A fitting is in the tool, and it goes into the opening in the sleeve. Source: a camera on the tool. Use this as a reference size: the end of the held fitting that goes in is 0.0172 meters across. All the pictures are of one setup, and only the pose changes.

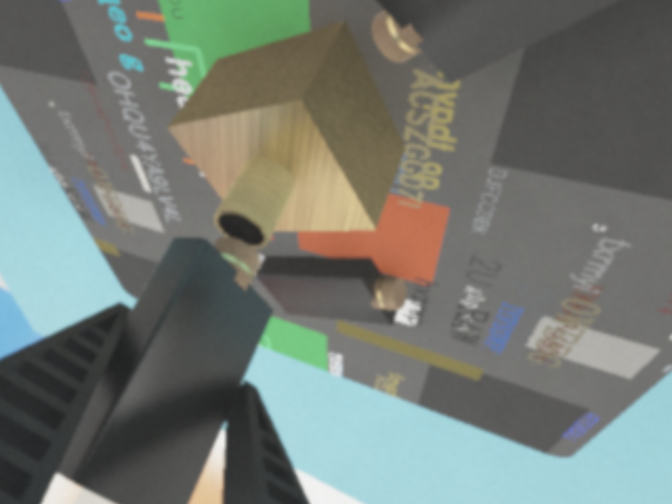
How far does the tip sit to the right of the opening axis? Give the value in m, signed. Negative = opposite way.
+0.0026

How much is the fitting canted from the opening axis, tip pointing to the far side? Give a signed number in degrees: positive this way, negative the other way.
-3

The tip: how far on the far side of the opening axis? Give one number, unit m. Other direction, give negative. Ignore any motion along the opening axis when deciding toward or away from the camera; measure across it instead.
+0.0026

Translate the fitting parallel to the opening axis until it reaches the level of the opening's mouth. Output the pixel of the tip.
(245, 236)

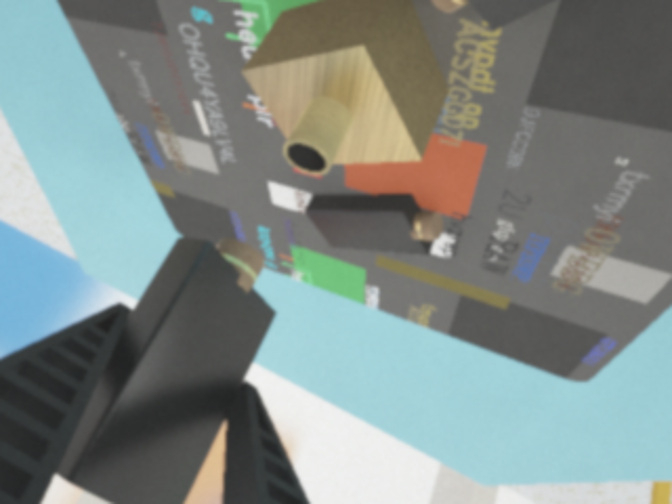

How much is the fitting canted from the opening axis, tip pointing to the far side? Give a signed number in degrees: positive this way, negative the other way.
0

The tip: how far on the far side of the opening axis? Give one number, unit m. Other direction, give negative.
-0.0134

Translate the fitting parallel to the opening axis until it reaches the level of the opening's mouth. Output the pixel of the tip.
(306, 135)

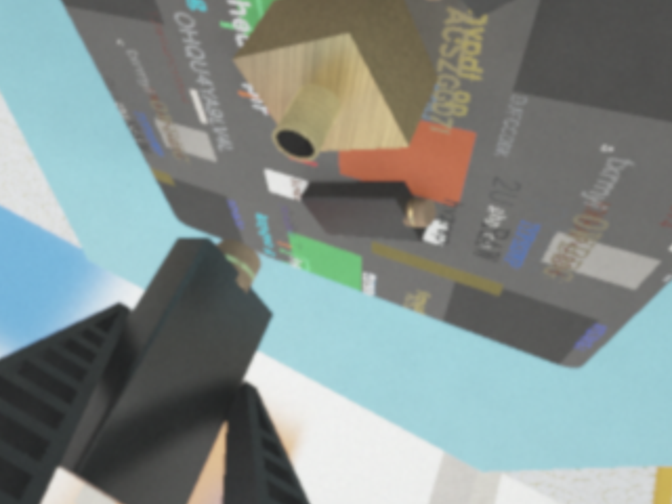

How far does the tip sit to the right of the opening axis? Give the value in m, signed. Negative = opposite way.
+0.0020

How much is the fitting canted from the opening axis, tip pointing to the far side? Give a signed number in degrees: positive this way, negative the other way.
+7

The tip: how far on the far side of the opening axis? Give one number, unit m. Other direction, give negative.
-0.0133

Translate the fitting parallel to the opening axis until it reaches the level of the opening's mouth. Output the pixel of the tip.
(308, 130)
